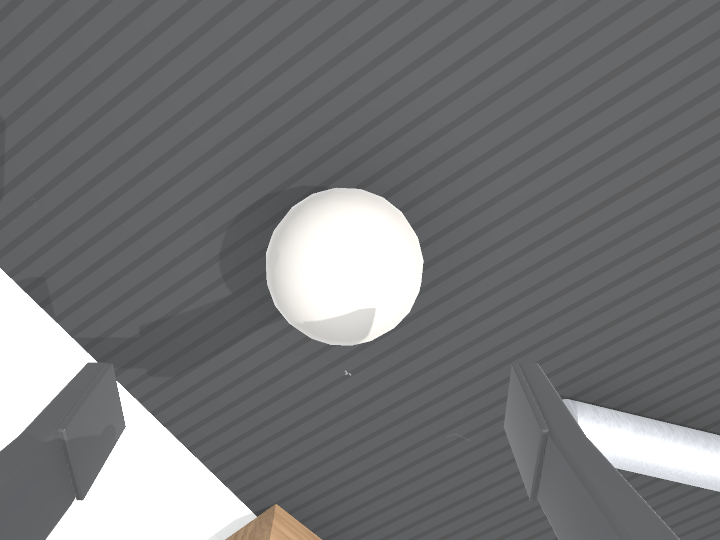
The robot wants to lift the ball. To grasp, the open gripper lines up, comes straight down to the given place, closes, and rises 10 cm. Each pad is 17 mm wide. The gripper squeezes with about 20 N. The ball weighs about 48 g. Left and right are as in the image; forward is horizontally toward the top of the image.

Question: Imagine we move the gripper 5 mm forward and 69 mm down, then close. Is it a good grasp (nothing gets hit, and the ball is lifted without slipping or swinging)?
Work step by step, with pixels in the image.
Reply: Open fingertips: [200, 254] and [458, 255]
Their height above the table: 33 mm
Way in: clear.
The fingers overlap it by 21 mm from their tips.
Width at the pads: 51 mm
Once gripped, the pads press on it about 10° from head-on.
Weight: about 48 g
Center of mass: [344, 266], 7 mm horizontally from the middle of where it's gripped
The pads can hold that.
Answer: Yes.
